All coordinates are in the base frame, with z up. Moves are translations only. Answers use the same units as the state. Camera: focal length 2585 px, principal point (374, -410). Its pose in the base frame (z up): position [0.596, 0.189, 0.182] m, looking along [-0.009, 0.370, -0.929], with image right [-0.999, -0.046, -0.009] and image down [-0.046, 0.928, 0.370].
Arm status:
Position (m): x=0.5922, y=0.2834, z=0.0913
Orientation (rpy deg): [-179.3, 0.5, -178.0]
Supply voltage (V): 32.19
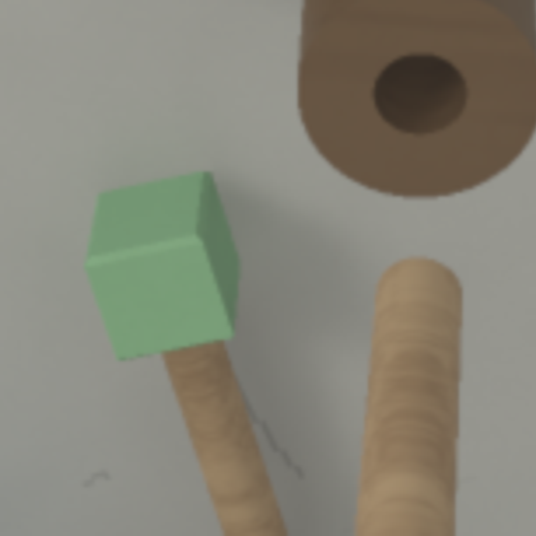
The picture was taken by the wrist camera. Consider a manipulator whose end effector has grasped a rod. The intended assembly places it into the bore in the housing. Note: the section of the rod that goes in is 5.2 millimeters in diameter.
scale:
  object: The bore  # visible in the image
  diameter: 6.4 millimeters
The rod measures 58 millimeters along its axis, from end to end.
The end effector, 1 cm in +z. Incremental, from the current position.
x=0.0000, y=0.0000, z=0.0100
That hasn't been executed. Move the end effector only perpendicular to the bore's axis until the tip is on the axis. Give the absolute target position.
x=0.5920, y=0.2822, z=0.0913
